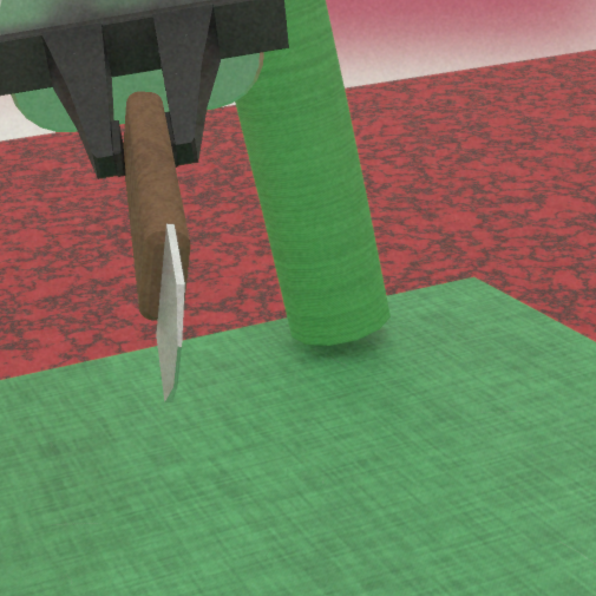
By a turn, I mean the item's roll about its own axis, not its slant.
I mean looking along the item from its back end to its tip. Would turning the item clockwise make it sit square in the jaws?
yes
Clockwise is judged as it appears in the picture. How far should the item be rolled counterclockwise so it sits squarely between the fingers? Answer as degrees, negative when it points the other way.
14
